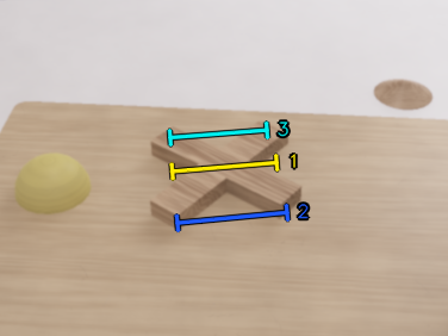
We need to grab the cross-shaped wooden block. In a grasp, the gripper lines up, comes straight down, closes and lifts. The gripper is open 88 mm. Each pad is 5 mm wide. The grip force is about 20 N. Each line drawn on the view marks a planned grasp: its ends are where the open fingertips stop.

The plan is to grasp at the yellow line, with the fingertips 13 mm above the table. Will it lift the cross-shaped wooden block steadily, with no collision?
Yes.
